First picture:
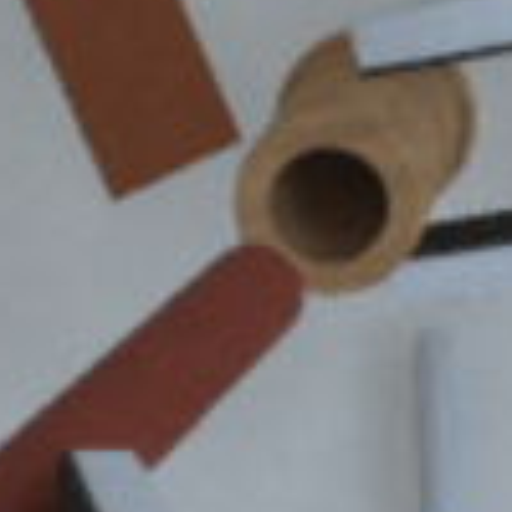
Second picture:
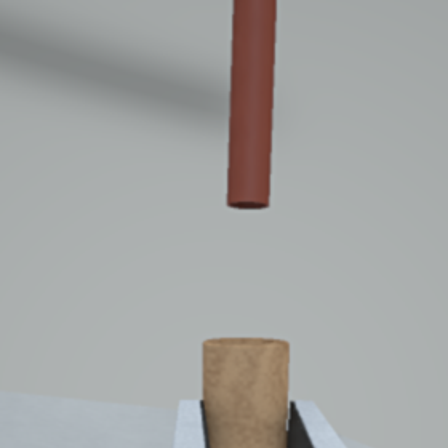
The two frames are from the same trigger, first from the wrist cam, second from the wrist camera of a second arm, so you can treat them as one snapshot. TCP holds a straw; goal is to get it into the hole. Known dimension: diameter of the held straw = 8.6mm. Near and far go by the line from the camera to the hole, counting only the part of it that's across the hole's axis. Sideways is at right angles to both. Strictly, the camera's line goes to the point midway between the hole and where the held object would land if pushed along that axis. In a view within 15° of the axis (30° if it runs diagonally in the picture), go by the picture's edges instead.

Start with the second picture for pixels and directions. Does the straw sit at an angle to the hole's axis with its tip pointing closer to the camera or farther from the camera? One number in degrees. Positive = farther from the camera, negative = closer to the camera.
-7

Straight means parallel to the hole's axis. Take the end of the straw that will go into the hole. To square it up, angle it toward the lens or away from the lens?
Away from the lens

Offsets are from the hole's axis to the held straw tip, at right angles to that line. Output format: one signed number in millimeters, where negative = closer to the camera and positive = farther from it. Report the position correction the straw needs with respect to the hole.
-2

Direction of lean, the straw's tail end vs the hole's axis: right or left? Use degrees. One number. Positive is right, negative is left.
1

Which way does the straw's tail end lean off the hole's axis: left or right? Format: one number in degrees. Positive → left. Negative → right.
-1
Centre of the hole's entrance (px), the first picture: (327, 205)
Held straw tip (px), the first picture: (254, 292)
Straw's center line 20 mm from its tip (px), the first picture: (177, 365)
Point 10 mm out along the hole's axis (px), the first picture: (311, 235)
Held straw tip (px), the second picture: (248, 205)
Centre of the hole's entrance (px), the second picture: (246, 341)
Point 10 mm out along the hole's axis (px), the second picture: (246, 291)
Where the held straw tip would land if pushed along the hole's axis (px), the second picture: (245, 340)
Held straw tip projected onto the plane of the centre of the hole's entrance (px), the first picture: (304, 207)

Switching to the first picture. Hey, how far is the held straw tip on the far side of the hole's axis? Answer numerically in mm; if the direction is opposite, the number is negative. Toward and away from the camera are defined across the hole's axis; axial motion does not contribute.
1

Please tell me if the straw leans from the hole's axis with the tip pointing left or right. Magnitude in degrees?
7 degrees right

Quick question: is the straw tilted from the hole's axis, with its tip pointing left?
No
